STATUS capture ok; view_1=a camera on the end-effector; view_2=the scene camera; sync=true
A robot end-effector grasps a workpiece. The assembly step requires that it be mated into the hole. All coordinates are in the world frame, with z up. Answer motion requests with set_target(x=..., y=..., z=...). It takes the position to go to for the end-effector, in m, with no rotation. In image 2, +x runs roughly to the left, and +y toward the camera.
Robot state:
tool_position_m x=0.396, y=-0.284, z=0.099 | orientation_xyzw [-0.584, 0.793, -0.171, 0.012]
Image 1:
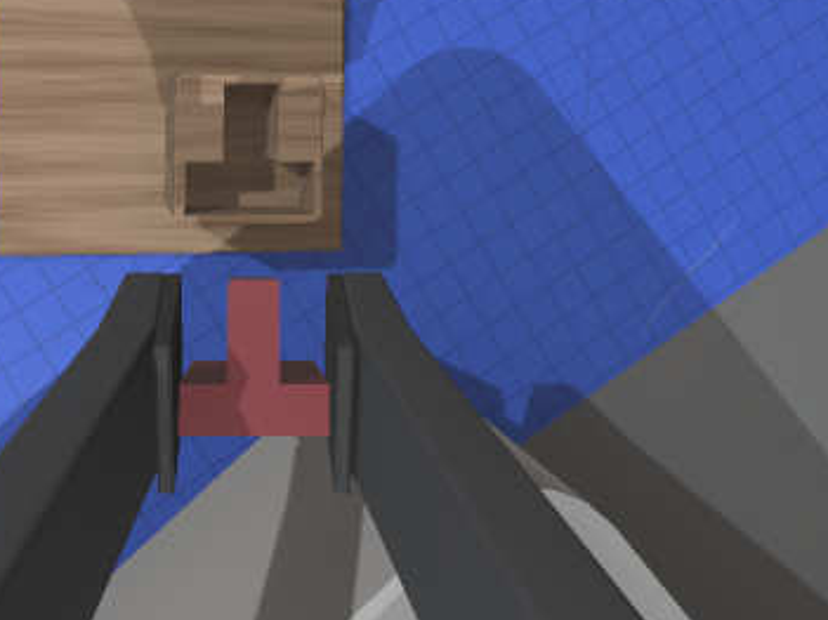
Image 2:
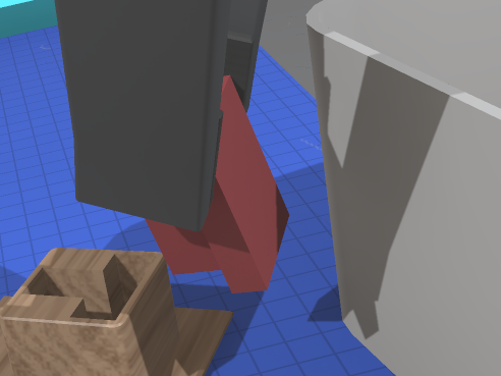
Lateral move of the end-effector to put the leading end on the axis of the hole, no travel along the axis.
set_target(x=0.428, y=-0.296, z=0.099)

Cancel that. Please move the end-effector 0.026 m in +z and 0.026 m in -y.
set_target(x=0.396, y=-0.310, z=0.125)
